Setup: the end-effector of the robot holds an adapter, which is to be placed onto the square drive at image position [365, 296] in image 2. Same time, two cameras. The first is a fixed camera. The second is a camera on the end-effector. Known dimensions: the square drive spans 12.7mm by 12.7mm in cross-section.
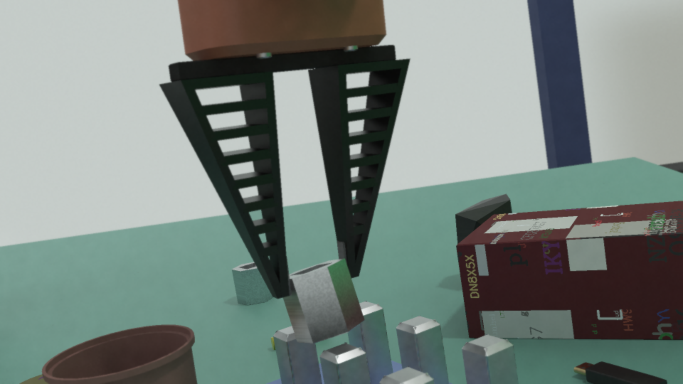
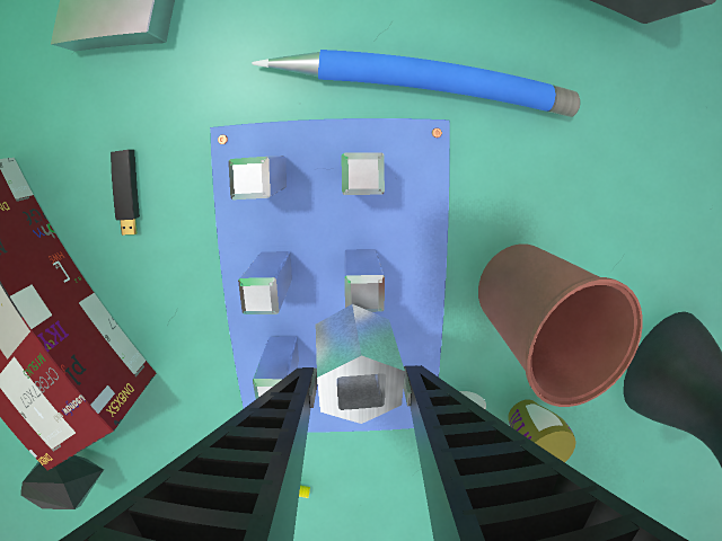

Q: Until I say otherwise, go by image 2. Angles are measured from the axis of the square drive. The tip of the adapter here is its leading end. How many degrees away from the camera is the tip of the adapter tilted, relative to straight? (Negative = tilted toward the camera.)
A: -11°
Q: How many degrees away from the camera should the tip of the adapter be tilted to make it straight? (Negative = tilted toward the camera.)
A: 11°
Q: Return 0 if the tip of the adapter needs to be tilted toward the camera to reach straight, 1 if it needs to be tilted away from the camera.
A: 1
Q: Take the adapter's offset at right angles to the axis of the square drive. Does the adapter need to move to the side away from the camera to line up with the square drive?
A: No
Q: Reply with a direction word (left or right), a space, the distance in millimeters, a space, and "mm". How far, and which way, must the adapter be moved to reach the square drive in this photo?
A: right 5.0 mm
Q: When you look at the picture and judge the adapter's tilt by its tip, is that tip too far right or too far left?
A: The tip is too far left.
